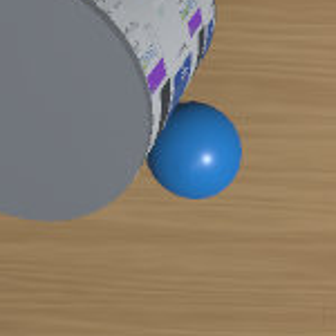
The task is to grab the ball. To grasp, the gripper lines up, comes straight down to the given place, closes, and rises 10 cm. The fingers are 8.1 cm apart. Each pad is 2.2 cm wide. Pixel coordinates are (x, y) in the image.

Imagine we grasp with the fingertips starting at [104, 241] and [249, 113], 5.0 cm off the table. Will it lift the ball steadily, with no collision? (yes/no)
no
